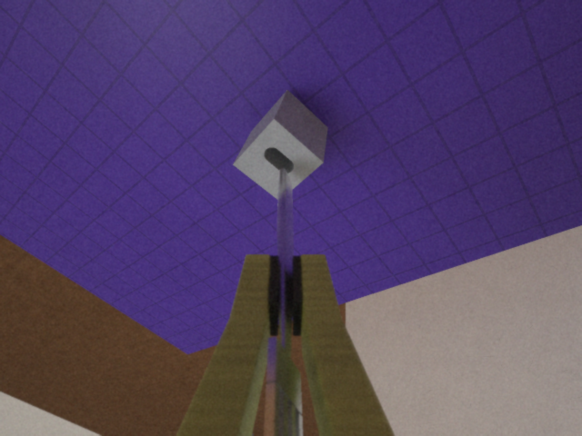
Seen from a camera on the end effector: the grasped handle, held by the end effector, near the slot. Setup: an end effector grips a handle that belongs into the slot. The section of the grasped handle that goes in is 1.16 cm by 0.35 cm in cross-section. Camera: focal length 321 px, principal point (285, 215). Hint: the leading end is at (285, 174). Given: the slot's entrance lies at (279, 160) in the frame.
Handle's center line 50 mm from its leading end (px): (285, 248)
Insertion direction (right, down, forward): [0.15, -0.62, 0.77]
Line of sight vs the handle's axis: 31 deg
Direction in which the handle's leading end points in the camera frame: [0.00, -0.61, 0.79]
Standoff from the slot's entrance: 6 mm
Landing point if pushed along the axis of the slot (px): (287, 168)

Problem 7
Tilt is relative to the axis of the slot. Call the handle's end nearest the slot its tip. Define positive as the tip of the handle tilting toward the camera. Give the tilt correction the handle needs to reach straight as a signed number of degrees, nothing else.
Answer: 4

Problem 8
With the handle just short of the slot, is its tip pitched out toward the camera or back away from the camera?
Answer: Back away from the camera

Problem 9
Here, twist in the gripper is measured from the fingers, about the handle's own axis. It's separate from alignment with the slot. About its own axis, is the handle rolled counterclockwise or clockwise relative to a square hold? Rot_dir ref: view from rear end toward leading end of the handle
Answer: Counterclockwise

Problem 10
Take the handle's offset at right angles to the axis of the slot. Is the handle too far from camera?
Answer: Yes

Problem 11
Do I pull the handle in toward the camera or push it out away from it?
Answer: Pull it in toward the camera, 3 mm.

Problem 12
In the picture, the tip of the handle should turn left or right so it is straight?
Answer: right

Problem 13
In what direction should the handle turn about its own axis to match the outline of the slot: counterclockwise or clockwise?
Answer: Counterclockwise
